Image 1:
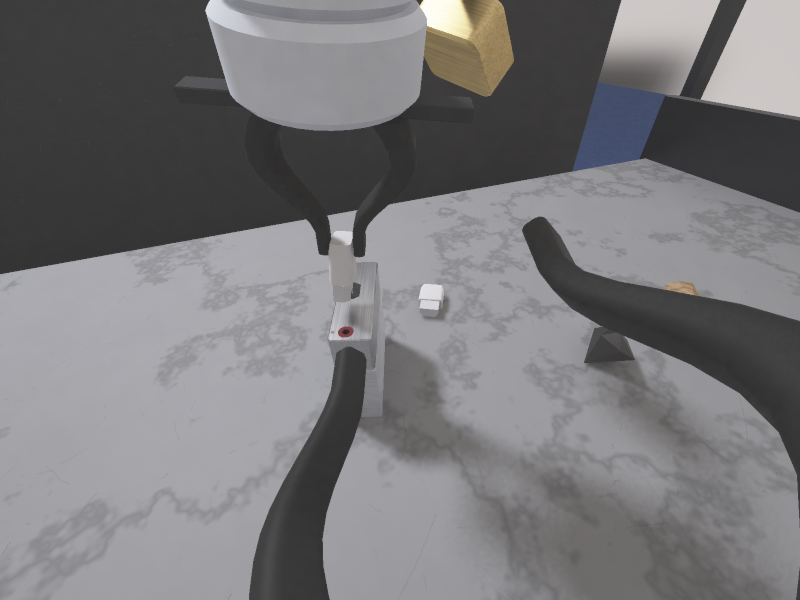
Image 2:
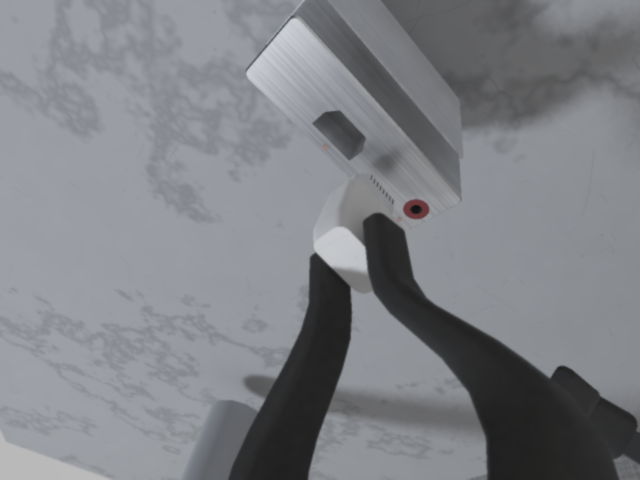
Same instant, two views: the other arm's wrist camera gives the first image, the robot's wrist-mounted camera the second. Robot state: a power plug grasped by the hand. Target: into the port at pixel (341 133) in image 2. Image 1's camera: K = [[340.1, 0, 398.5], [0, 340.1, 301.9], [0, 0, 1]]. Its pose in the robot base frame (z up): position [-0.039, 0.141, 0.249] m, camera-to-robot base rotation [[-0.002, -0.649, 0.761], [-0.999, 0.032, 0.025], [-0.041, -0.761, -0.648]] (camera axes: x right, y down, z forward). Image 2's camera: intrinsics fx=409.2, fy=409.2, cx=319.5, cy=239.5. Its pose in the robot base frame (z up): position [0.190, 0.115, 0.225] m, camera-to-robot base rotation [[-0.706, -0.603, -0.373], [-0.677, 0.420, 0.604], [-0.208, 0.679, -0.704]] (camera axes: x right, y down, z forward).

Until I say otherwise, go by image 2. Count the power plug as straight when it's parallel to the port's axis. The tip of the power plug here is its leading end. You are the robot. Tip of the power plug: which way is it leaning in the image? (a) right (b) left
a

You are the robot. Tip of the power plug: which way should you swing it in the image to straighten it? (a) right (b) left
b

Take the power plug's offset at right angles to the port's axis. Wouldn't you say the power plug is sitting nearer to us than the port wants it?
No

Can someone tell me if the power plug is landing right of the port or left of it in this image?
It's landing right of it.

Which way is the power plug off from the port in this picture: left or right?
right

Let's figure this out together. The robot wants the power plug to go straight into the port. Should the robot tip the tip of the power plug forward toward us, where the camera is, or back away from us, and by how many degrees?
Forward toward us, 9 degrees.
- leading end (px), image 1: (343, 294)
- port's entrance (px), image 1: (352, 290)
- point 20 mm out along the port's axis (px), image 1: (348, 267)
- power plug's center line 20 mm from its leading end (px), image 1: (343, 267)
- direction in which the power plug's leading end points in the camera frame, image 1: [-0.06, 0.84, 0.54]
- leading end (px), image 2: (371, 195)
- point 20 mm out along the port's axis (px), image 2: (331, 165)
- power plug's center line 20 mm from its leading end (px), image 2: (362, 224)
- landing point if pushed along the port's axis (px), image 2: (375, 174)
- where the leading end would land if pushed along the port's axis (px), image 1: (346, 309)

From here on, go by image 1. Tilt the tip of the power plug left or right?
Right

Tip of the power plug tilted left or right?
Left
